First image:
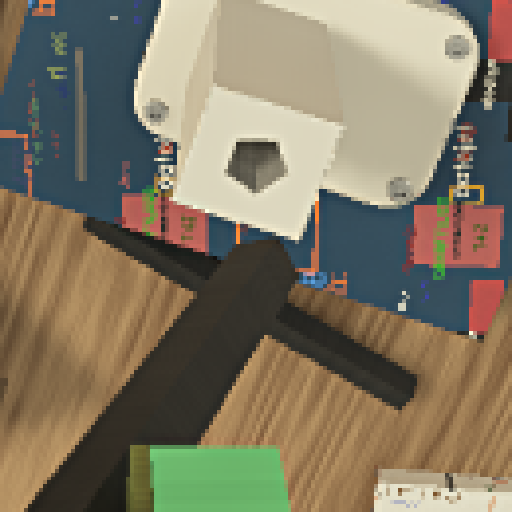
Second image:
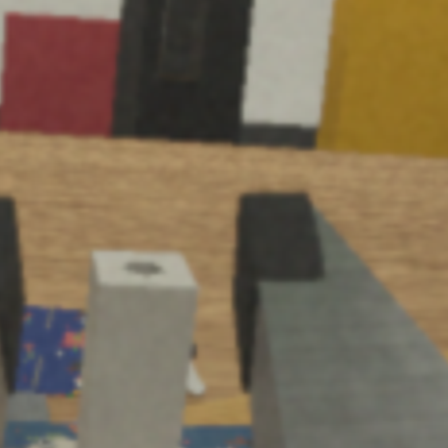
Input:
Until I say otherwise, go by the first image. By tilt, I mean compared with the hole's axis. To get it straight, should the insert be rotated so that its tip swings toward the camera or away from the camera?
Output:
Toward the camera
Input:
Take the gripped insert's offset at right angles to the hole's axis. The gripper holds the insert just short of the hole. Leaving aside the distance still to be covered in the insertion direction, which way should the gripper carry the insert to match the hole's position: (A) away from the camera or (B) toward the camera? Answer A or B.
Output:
A
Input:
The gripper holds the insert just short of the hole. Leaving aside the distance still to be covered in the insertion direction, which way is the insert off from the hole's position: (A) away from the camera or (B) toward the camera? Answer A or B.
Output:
B
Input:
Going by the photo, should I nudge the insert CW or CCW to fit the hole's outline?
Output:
Nudge it 15° CW.
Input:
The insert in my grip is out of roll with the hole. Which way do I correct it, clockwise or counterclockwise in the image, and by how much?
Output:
Clockwise, by 15°.
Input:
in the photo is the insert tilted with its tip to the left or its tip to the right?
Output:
right
